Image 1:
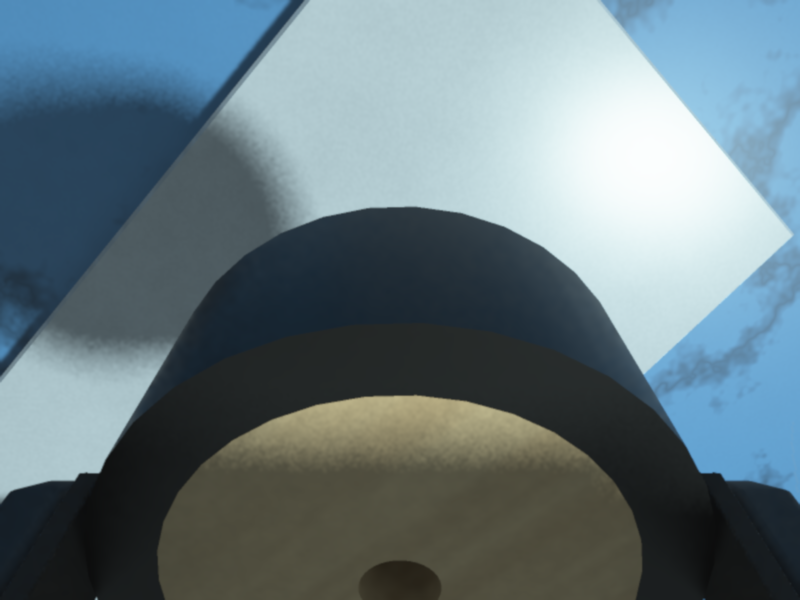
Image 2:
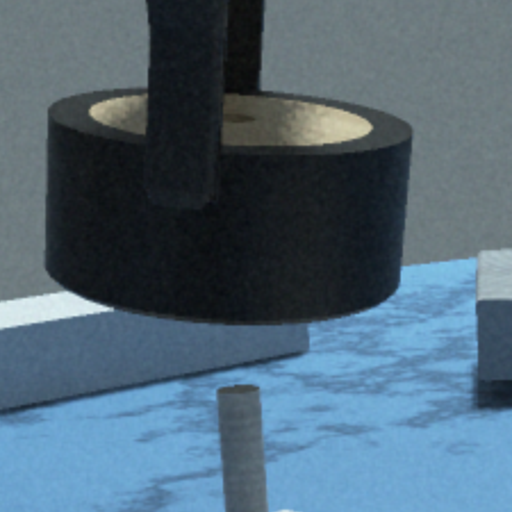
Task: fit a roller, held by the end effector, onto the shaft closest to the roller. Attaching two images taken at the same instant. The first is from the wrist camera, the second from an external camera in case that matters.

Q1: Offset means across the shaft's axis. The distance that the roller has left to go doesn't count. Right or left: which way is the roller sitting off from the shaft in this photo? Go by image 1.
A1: right
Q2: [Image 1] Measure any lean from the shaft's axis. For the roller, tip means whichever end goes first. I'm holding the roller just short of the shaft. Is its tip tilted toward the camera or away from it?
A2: Toward the camera.
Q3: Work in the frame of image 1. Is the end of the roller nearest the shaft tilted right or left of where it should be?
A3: right
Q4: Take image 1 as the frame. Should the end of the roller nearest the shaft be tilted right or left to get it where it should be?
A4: left
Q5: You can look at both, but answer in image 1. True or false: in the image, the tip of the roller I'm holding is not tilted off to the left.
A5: True
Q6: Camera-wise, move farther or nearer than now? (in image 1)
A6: Farther
